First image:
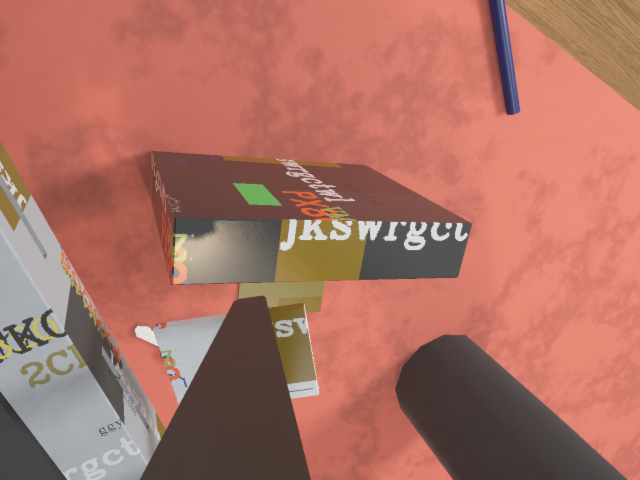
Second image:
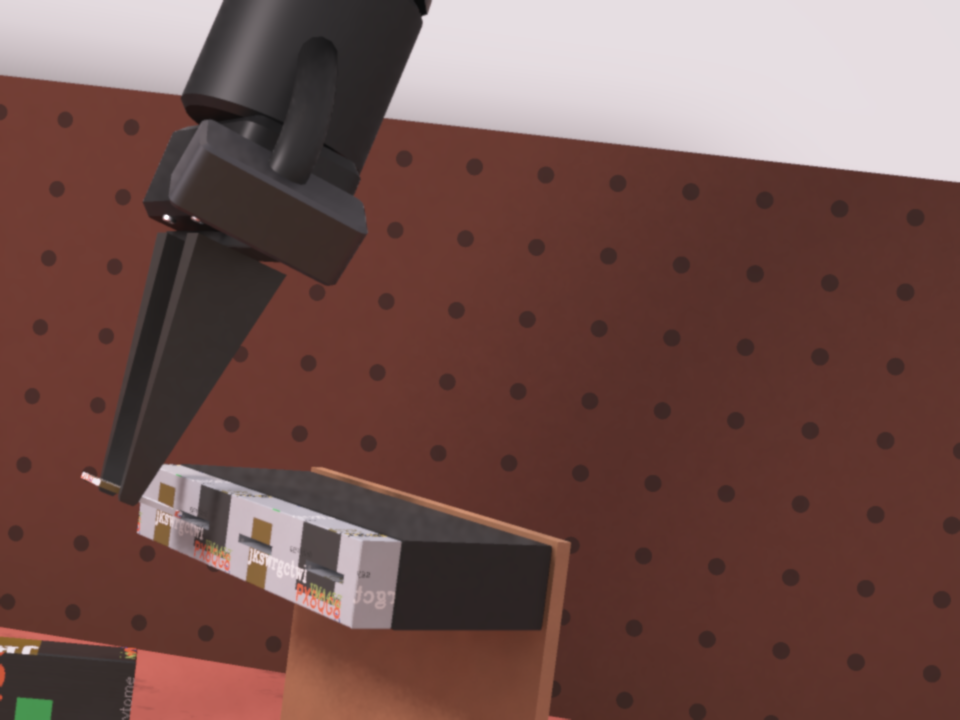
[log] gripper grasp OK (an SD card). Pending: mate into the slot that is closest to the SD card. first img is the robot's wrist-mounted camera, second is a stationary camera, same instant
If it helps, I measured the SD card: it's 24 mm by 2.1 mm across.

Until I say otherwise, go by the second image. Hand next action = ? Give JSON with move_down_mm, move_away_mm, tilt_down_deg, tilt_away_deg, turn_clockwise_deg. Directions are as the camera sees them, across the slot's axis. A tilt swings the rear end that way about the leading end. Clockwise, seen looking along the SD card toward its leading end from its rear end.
{"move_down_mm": 2.9, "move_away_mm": 3.4, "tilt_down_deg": 18, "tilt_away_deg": -5, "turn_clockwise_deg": 0}
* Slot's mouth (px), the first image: [126, 391]
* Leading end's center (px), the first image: [168, 370]
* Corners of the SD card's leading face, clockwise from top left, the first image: [154, 324], [182, 407], [181, 414], [152, 329]
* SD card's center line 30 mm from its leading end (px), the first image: [303, 351]
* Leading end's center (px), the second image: [171, 510]
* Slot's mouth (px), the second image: [194, 519]
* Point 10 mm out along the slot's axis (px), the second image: [168, 518]
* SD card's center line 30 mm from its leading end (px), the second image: [95, 480]
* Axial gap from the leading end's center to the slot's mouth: 10.6 mm
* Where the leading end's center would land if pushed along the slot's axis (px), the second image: [198, 511]
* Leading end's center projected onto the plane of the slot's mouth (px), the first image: [121, 391]

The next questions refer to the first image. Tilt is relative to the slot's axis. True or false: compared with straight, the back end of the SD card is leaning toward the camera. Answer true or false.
true

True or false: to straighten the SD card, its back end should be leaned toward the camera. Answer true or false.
false
